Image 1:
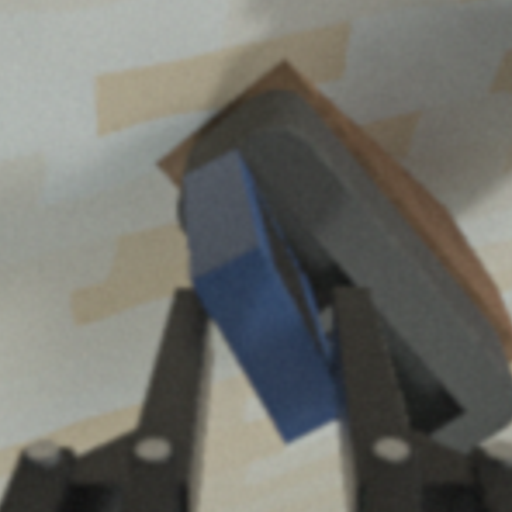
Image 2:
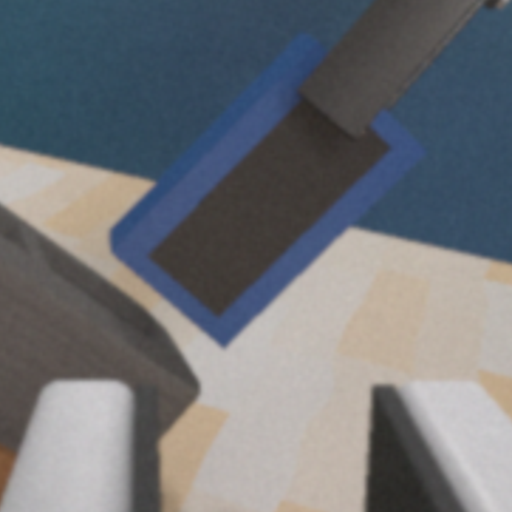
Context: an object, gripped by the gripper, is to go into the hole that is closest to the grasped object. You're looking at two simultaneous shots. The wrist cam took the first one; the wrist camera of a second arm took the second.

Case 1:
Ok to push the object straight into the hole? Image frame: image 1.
No. Tilt the object's tail end 5.1° to the left and 4.1° away from the viewer, pivoting on its tip. Roll it 12.9° anticlockwise, as seen from its tail end. Shift the object 7.0 mm to the right and 8.3 mm away from the viewer. Then slide it straight in.
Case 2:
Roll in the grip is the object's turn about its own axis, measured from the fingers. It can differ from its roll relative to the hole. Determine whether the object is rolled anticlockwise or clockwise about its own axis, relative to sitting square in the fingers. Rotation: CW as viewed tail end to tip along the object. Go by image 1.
anticlockwise
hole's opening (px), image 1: (275,247)
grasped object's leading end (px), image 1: (247,230)
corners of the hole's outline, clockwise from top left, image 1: (190,208), (249,161), (358,286), (300,328)
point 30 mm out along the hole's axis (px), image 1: (276,301)
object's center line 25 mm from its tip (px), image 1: (255,268)
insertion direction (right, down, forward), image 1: [0.00, -0.44, 0.90]
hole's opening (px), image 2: (107,296)
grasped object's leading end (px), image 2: (165,289)
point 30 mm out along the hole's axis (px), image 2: (190,201)
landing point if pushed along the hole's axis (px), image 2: (139,319)
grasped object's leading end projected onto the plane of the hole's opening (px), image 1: (247,215)
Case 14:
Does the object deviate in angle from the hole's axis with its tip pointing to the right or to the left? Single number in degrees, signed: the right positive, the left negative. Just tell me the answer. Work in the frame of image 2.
-3.4
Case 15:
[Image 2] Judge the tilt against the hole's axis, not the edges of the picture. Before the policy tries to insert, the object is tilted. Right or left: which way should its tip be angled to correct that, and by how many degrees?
Right, 3.4 degrees
